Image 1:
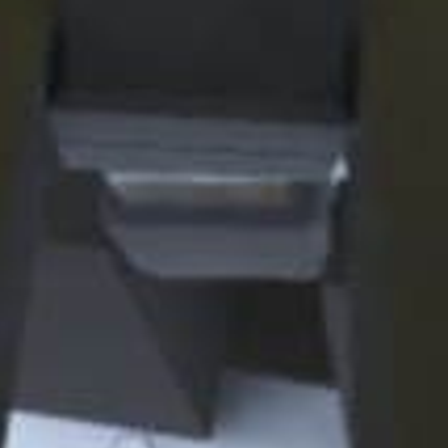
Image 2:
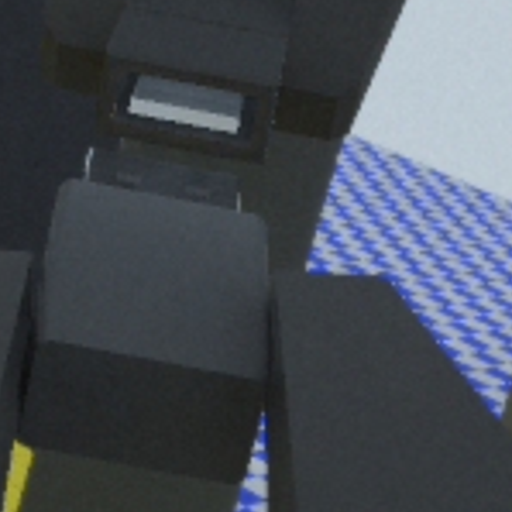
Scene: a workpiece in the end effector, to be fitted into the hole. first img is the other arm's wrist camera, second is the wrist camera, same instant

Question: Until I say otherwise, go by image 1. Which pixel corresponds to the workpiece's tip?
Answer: (199,144)
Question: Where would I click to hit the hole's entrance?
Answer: (201,107)
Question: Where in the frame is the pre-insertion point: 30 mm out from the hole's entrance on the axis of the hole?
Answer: (197,163)
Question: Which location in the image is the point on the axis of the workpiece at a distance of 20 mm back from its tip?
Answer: (219,191)
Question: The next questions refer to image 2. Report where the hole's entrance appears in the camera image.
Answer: (184,108)
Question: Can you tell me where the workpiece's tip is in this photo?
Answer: (159,187)
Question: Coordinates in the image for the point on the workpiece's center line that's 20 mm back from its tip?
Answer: (152,283)
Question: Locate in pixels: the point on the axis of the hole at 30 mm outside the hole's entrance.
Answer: (141,242)
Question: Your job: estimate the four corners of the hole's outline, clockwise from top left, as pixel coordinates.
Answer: (119,70), (258,96), (249,147), (111,120)
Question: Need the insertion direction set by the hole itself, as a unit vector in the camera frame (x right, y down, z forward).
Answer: [0.10, -0.23, 0.97]
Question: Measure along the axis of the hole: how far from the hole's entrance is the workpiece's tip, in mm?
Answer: 18.8 mm
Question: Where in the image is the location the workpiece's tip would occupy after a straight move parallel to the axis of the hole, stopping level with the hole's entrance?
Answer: (184,108)
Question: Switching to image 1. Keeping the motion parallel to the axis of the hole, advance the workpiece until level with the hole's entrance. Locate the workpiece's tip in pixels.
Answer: (201,107)
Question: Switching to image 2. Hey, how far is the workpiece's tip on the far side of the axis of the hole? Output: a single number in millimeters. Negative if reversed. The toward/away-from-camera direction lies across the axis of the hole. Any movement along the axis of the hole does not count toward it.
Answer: 0.0
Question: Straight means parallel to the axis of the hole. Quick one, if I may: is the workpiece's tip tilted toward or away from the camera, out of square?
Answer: Away
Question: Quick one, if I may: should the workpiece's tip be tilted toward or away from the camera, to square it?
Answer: Toward
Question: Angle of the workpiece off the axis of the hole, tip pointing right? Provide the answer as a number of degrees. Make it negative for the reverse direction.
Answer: -4.5
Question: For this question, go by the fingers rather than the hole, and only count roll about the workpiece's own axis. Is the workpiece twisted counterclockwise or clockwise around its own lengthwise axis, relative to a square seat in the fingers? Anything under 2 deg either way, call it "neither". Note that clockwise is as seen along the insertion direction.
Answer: Clockwise
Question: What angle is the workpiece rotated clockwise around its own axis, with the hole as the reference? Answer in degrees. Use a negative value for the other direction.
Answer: +1.7
